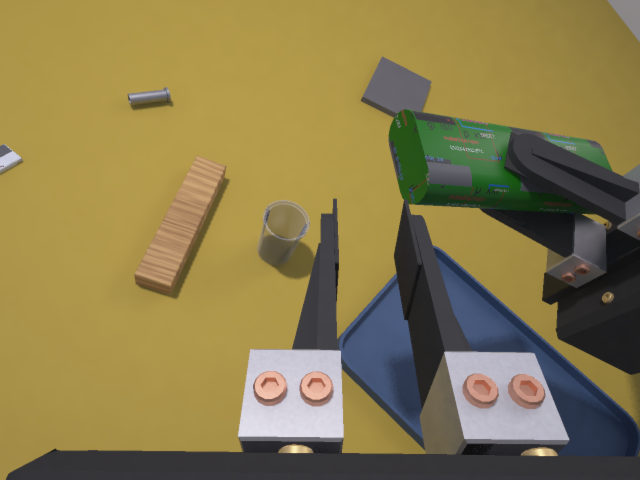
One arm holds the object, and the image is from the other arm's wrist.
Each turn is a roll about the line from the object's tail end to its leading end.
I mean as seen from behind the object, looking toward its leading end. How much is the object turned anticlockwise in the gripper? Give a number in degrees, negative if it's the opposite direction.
8
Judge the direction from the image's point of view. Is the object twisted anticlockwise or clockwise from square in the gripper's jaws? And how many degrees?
Clockwise, 8°
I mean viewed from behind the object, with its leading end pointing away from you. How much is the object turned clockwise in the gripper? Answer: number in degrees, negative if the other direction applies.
-8
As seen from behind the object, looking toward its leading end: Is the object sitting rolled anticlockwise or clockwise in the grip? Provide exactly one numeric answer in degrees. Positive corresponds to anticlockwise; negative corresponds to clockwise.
8
